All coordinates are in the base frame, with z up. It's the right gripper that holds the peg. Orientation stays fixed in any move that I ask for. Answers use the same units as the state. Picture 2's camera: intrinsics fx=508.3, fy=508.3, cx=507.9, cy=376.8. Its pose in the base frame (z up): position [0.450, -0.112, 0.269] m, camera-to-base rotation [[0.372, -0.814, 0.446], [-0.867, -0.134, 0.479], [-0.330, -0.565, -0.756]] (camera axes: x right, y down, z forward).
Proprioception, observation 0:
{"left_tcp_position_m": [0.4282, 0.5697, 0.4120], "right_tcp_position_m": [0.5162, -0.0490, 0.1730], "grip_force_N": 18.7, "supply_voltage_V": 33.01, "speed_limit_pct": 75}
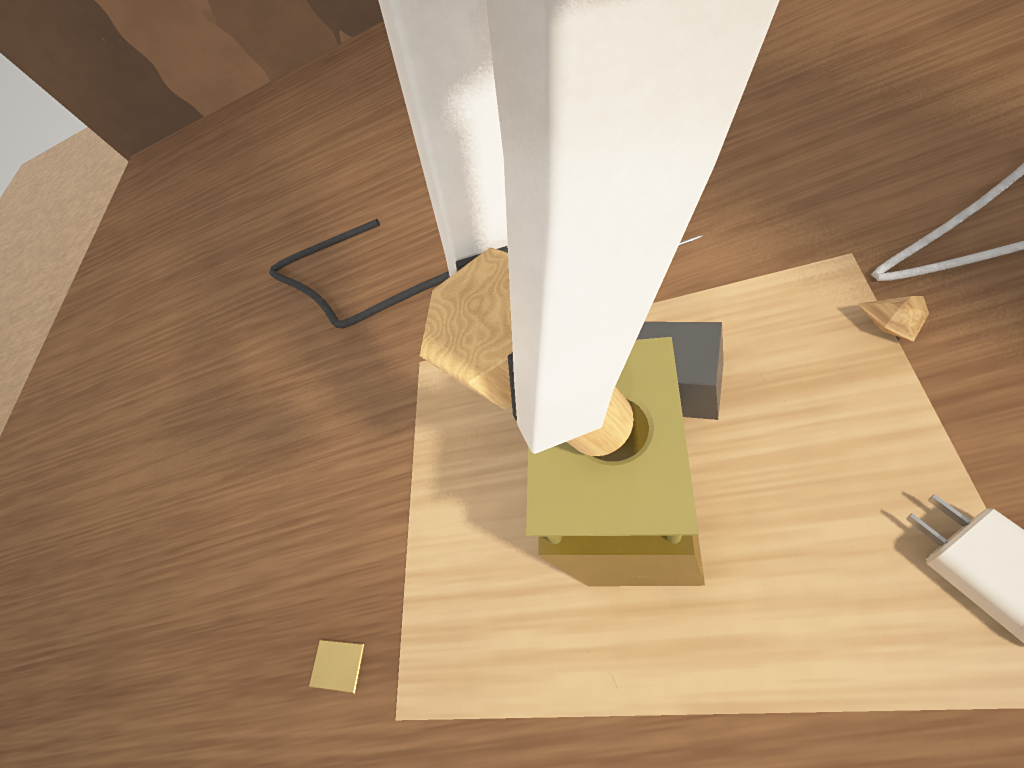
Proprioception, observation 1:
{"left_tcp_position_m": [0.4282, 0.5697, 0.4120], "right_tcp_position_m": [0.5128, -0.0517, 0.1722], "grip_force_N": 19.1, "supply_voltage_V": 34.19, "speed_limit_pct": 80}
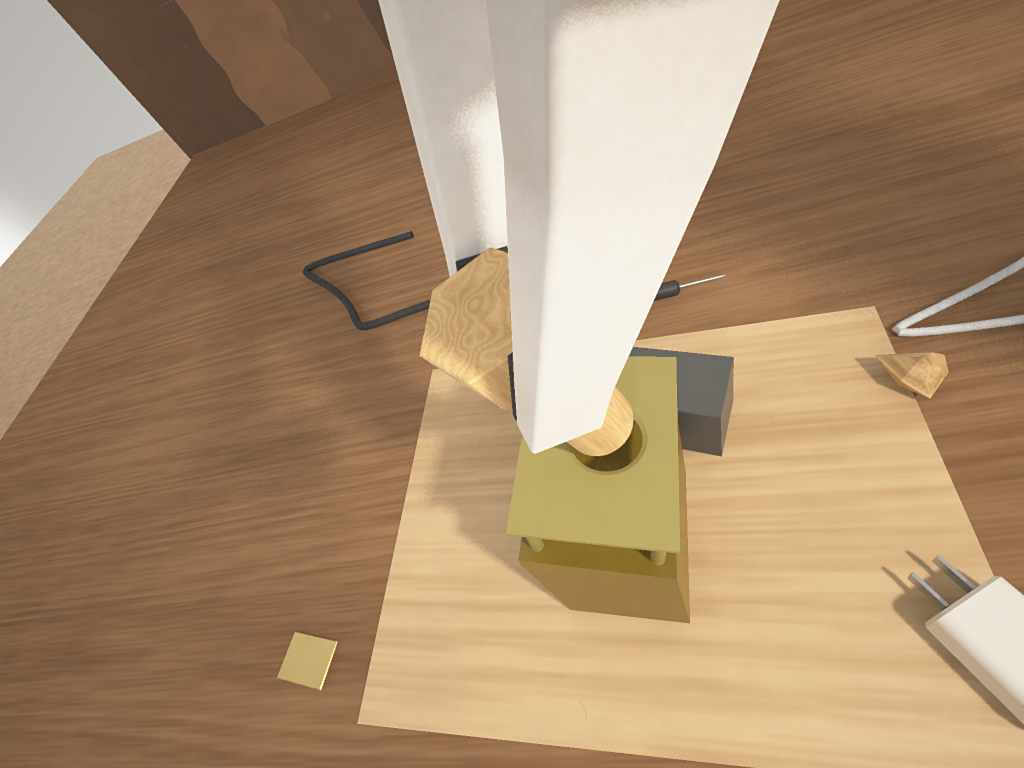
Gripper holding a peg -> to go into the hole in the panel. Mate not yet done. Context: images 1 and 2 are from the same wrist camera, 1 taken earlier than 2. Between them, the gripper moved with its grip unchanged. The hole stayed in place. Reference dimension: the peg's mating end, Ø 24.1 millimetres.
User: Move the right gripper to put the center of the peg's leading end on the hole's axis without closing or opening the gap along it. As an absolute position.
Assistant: [0.5121, -0.0533, 0.1720]

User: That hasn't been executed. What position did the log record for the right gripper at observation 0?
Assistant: [0.5162, -0.0490, 0.1730]

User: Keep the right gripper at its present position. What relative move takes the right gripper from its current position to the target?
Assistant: [0.0000, 0.0000, 0.0000]

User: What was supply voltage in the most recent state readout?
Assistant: 34.19 V
